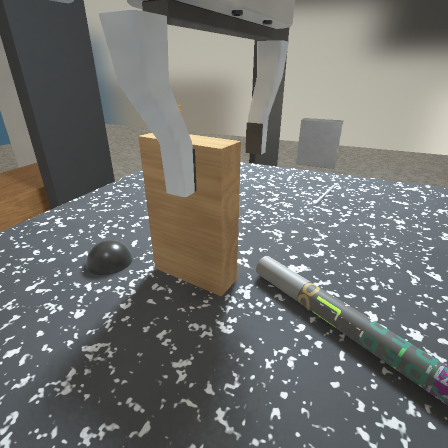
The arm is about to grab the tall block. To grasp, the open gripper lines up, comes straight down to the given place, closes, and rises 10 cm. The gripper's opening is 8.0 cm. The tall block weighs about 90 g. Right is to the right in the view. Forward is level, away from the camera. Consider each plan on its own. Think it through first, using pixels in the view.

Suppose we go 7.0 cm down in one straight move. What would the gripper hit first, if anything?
Path of the gripper's tip: (225, 168) to (224, 264)
Height above the table: 9.0 cm to 2.0 cm
After 5.5 cm, the body of the gripper hits the tall block at (227, 139).
Answer: The tall block

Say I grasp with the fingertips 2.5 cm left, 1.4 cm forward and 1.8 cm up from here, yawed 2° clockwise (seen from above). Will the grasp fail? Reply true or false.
Open fingertips: (137, 146) and (220, 124)
Their height above the table: 10.8 cm
Way in: clear.
Between the pads: nothing. They close 0.3 cm short of it.
Answer: true

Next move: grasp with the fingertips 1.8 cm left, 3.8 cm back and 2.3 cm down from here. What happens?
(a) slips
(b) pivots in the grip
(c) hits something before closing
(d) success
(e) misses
Open fingertips: (137, 271) and (227, 205)
Their height above the table: 6.7 cm
Way in: a finger hits the tall block at (229, 146).
Answer: c

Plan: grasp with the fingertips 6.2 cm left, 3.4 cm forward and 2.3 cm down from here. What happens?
Open fingertips: (96, 203) and (174, 170)
Their height above the table: 6.7 cm
Way in: clear.
Between the pads: nothing. They close 0.5 cm to the side of it.
Answer: The fingers miss it, and close on air.

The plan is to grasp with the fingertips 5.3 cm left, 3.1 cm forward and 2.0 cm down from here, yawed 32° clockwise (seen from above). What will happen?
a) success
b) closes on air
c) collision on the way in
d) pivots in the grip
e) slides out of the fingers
Open fingertips: (94, 191) and (202, 173)
Their height above the table: 7.0 cm
Way in: clear.
The fingers overlap it by 3.4 cm from their tips.
They meet a corner or a slope.
That's too steep for friction to hold.
Answer: e
